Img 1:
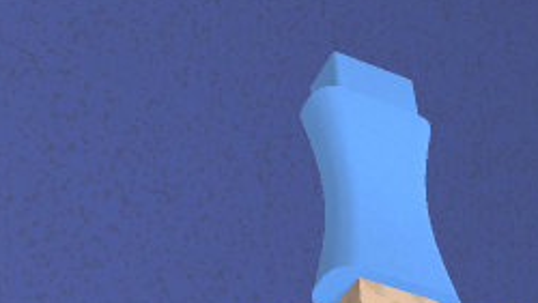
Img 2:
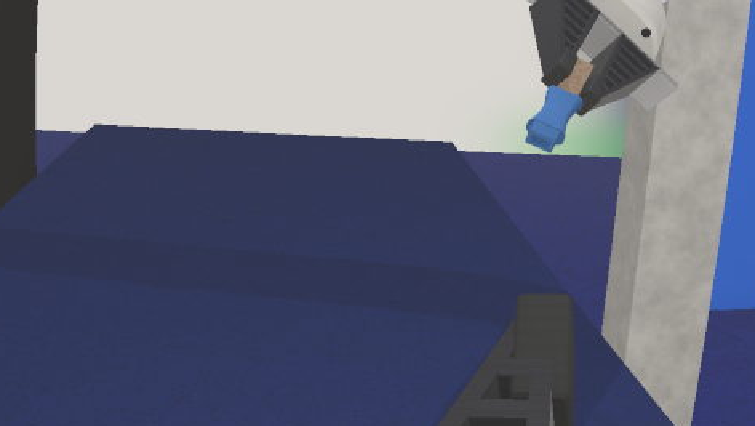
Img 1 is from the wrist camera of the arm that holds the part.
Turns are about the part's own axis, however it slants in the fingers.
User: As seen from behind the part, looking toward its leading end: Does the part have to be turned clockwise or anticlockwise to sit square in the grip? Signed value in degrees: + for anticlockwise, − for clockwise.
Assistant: 23.1
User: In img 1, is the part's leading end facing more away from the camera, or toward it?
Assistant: Away
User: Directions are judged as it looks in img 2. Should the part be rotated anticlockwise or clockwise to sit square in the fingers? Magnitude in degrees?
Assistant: 23.1° clockwise
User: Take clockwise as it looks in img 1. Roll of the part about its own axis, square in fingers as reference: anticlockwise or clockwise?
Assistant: Clockwise
